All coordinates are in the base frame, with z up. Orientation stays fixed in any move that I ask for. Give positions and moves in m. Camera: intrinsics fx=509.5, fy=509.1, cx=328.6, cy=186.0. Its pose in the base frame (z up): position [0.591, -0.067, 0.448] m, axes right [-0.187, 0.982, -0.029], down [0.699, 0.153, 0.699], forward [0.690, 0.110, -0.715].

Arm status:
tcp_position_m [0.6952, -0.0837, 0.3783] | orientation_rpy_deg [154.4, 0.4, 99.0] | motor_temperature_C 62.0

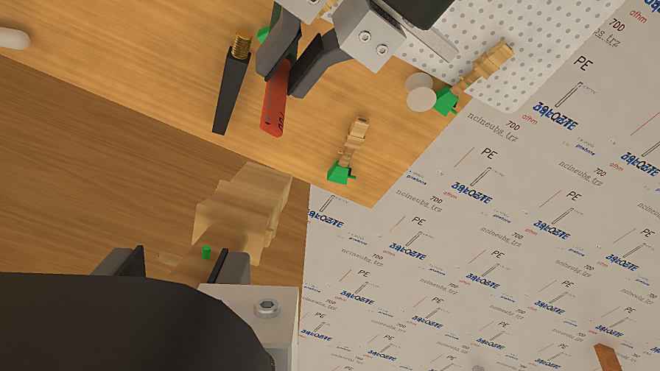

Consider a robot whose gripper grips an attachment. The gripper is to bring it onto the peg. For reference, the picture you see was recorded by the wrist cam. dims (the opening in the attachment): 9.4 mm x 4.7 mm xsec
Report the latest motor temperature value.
62.0 C
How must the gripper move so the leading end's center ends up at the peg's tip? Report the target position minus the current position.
[-0.0062, -0.0015, -0.0182]
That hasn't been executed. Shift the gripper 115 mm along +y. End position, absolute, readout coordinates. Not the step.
[0.6952, 0.0313, 0.3783]
